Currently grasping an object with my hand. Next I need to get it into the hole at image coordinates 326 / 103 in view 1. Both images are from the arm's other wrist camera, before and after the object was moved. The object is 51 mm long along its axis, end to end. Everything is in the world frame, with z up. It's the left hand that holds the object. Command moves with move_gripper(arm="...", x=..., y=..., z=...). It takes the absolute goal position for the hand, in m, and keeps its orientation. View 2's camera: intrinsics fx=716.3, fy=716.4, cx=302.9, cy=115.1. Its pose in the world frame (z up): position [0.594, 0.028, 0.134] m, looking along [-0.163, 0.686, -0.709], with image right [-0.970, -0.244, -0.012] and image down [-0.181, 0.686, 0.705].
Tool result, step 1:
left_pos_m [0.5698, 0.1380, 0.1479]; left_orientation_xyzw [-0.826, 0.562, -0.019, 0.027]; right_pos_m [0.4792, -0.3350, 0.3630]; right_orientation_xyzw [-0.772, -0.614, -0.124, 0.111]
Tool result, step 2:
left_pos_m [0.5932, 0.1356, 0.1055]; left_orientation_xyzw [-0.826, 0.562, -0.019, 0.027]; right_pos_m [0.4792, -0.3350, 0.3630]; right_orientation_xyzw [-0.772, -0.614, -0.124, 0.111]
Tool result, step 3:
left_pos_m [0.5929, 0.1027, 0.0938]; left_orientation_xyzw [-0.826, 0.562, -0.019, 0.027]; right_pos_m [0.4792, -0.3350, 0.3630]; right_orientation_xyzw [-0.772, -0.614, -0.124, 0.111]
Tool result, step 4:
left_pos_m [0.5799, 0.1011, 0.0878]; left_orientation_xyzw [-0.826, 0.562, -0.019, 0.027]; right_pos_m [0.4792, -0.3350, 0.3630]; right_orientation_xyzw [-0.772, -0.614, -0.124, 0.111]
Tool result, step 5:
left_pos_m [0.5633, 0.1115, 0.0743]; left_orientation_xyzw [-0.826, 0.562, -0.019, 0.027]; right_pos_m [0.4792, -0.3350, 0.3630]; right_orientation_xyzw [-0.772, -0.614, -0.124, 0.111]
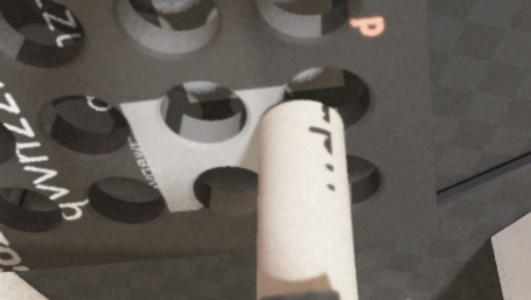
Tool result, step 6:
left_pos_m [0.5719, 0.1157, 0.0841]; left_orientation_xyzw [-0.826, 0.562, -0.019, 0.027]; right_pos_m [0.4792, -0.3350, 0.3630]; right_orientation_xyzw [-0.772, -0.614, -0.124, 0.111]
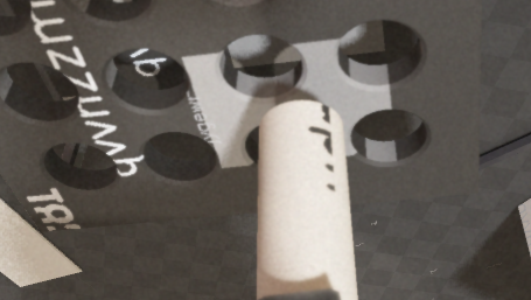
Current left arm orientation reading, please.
[-0.826, 0.562, -0.019, 0.027]
